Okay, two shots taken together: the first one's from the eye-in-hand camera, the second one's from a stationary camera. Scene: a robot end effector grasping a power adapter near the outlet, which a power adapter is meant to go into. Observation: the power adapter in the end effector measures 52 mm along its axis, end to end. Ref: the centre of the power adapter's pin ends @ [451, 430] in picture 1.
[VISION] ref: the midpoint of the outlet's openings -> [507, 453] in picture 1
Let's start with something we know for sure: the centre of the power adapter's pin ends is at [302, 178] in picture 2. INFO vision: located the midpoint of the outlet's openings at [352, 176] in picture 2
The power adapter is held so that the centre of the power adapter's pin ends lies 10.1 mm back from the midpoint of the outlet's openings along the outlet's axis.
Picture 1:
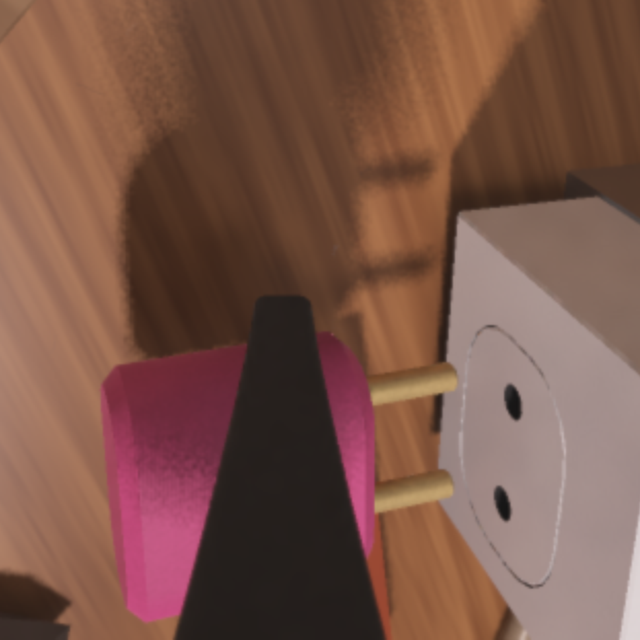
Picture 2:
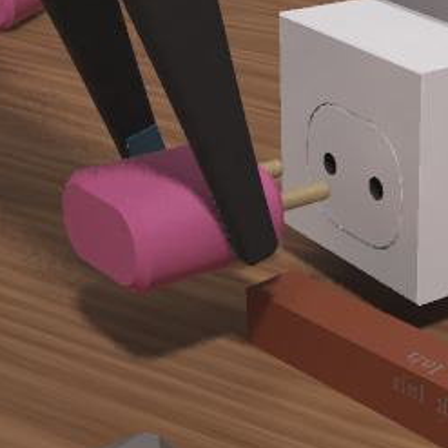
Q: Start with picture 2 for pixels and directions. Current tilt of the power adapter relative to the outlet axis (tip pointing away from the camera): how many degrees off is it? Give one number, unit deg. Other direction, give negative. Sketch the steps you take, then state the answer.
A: If it were straight, the power adapter would be seen about 60° from end-on
It's seen about 58° from end-on
Its rear end leans 60 - 58 = 2° toward the camera, so its tip points away from the camera
Answer: +2
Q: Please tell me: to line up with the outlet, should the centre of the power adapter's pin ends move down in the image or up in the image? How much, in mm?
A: down, 2.4 mm
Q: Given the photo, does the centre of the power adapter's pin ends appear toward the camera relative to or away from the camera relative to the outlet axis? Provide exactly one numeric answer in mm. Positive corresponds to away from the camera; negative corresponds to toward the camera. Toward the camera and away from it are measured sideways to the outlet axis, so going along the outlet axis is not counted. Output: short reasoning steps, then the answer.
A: Picture 2: tip at [302, 178], outlet at [352, 176]
Picture 1: tip at [451, 430], outlet at [507, 453]
Let g be the gap along the axis, d the offset away from picture 2's camera, and s the offset downward in picture 2
s ≈ -2.4 mm
In picture 2 it looks 11.5 mm out along the axis: 0.85 g + 0.53 d = 11.5
In picture 1 it looks -4.9 mm across the axis (down is positive): -0.97 d - 0.23 s = -4.9
Solving: g = 10.0 mm, d = 5.6 mm
Answer: +5.6
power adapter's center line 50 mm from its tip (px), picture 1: [128, 493]
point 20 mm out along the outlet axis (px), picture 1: [390, 474]
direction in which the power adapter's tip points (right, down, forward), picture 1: [0.96, -0.11, 0.26]
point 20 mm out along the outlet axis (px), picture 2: [280, 195]
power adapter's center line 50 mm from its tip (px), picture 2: [107, 231]
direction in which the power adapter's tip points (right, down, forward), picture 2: [0.73, -0.20, 0.65]
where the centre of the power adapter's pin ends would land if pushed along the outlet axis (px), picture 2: [337, 169]
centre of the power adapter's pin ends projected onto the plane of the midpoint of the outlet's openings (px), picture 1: [510, 420]
